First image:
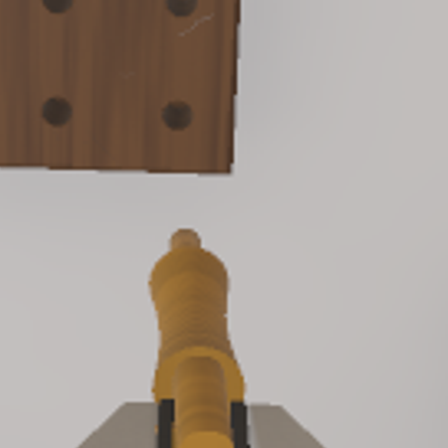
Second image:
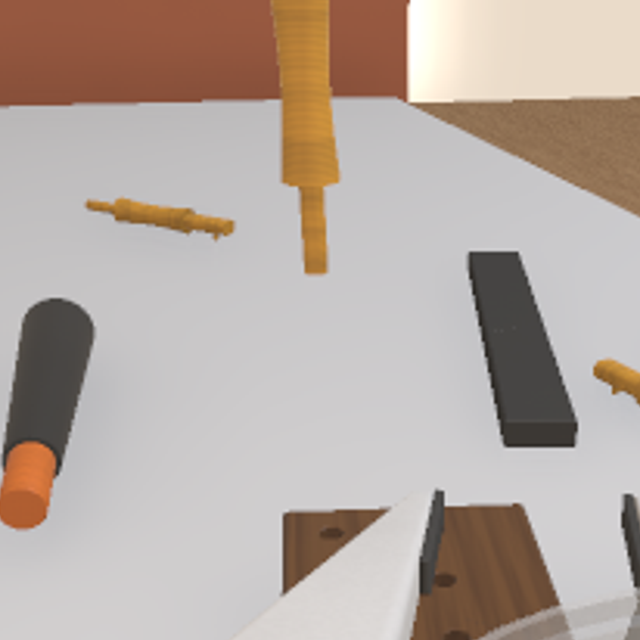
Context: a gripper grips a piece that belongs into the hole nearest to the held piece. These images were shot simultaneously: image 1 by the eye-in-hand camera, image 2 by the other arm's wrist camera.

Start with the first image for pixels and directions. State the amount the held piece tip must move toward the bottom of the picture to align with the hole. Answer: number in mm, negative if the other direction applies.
-4.4
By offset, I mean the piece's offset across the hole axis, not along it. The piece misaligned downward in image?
Yes
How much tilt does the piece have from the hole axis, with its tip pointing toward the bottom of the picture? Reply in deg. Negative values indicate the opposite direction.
-1
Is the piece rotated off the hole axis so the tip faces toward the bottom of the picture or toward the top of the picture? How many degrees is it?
1 degree up
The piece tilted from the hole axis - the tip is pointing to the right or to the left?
left
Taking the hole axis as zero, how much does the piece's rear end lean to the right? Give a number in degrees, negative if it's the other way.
2
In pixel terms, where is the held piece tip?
[185, 242]
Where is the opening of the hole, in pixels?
[177, 115]
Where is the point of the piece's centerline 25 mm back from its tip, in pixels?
[192, 322]
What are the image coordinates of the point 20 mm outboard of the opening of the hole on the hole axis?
[176, 153]
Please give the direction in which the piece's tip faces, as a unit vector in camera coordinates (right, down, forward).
[-0.01, -0.39, 0.92]
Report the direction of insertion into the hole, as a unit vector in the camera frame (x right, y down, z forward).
[0.03, -0.37, 0.93]
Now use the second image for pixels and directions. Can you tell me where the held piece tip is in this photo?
[316, 272]
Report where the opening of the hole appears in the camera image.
[331, 532]
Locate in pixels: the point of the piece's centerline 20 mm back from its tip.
[308, 137]
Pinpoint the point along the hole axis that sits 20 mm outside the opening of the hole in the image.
[329, 422]
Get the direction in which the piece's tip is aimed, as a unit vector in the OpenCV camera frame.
[-0.01, 0.90, 0.43]
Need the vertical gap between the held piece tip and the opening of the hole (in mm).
43.0
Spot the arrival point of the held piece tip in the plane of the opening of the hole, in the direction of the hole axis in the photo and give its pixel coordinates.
[321, 520]
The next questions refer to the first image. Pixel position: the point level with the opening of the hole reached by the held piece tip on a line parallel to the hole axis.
[186, 146]
